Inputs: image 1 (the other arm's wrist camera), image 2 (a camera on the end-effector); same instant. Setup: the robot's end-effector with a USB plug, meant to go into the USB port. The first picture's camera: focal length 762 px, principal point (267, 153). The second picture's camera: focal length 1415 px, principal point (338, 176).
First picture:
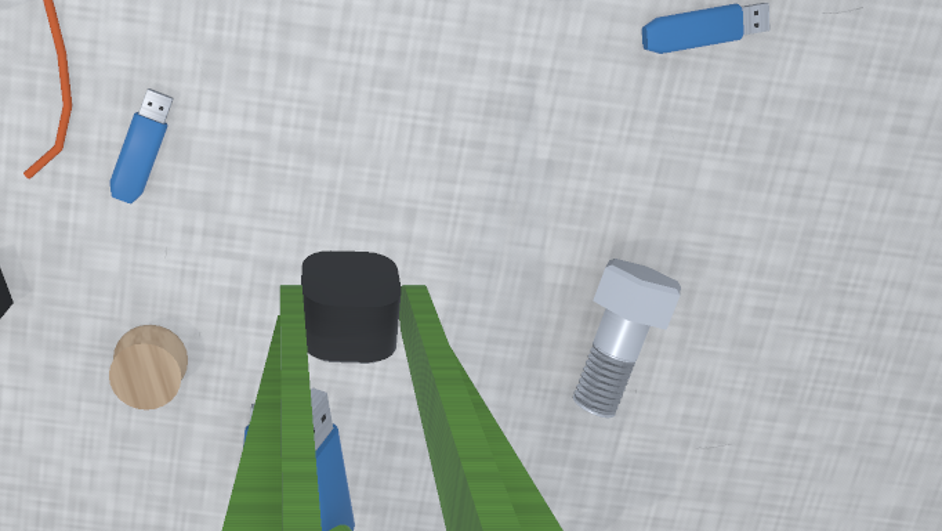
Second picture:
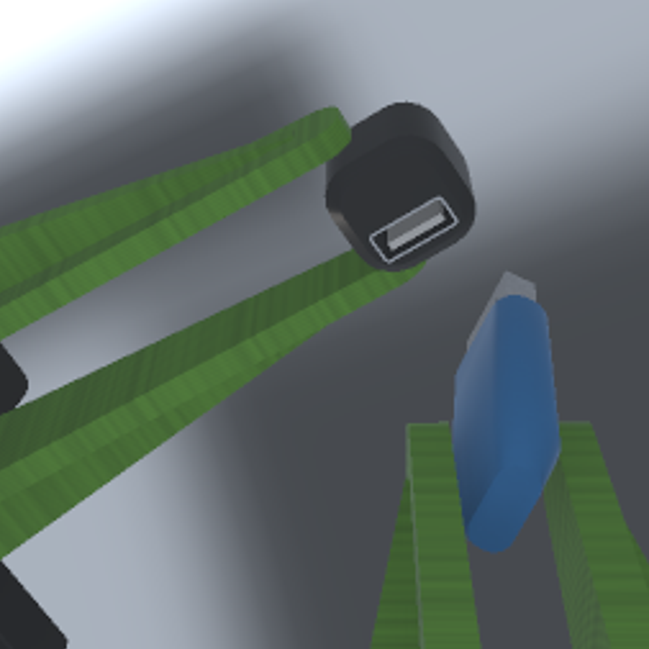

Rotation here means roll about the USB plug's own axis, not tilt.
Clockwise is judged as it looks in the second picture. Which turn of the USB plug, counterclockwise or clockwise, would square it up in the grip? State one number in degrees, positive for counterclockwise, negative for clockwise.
25
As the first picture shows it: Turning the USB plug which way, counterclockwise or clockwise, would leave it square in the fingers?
Clockwise
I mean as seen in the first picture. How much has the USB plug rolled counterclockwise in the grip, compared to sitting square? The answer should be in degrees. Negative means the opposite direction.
25
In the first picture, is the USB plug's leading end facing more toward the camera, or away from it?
Toward
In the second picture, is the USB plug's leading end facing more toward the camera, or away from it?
Away
